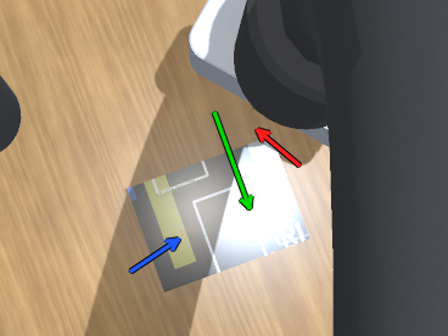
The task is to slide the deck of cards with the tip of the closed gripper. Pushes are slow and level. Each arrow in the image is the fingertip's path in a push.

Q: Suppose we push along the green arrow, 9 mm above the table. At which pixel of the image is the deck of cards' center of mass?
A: (217, 213)

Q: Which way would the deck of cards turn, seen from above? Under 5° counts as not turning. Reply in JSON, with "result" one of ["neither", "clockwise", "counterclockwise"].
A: {"result": "clockwise"}
